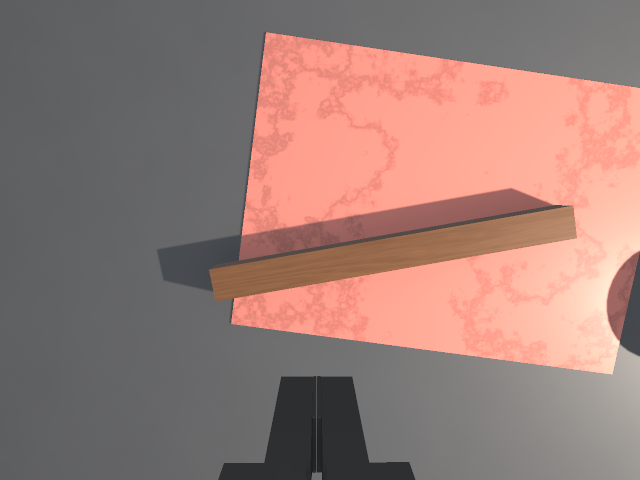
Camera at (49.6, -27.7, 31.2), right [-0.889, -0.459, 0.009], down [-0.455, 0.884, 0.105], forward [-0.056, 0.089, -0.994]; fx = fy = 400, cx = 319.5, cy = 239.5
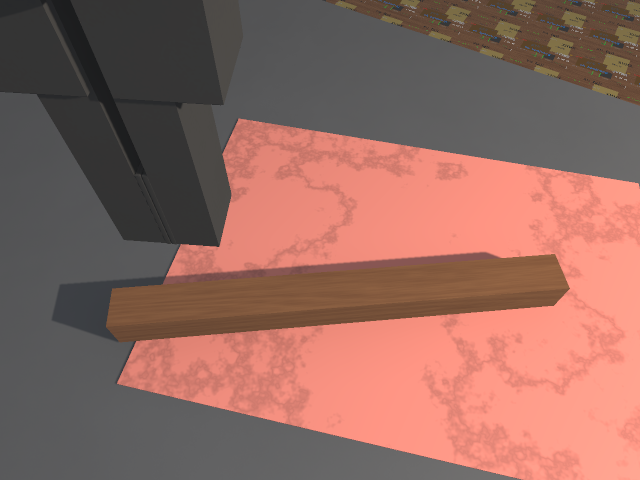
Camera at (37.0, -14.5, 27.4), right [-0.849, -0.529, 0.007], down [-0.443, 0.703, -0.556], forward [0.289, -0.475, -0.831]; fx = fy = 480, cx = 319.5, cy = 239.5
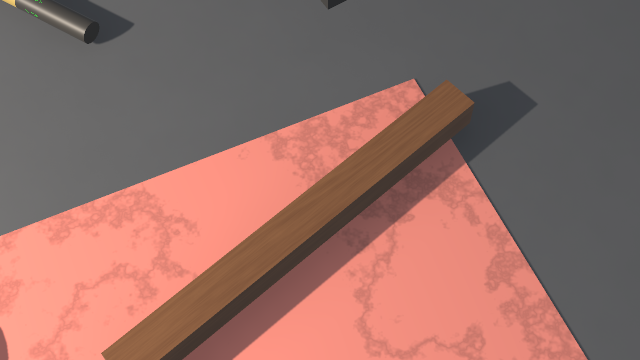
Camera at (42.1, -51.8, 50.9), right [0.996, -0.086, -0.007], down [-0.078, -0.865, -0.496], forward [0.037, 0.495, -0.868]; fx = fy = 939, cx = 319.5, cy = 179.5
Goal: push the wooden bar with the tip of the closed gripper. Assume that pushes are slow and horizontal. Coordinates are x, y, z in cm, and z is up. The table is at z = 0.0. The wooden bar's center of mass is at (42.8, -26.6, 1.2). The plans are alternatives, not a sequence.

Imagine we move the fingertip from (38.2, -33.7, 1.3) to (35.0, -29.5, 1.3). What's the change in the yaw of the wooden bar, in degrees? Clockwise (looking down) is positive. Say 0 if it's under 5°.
18

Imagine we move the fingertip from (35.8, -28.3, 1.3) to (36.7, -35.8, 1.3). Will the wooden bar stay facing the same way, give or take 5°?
No

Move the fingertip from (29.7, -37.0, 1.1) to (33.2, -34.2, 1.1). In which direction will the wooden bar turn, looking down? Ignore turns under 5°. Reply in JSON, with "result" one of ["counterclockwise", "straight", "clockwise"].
{"result": "straight"}
